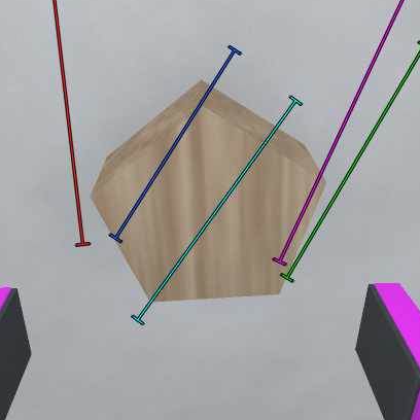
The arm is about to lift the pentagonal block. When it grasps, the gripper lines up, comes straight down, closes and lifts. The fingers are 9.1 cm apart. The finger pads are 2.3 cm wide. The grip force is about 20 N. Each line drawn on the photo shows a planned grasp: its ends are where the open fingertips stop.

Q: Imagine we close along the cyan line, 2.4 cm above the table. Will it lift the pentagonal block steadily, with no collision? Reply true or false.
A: true
